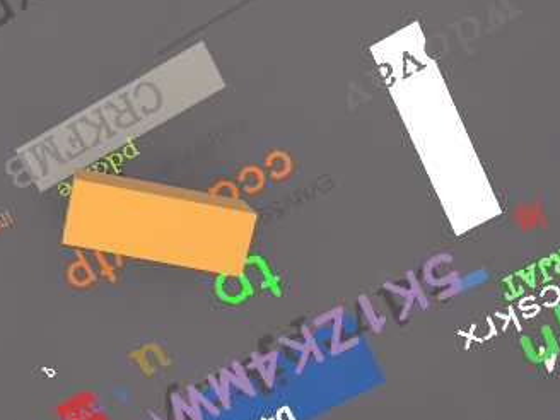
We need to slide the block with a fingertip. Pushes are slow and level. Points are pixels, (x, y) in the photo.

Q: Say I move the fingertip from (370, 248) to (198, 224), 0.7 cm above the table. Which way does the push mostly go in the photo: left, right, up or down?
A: left

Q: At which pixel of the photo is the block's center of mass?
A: (156, 220)

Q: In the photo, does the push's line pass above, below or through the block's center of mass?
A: Through it

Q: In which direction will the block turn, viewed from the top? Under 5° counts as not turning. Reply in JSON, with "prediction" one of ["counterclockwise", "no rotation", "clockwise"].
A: {"prediction": "no rotation"}
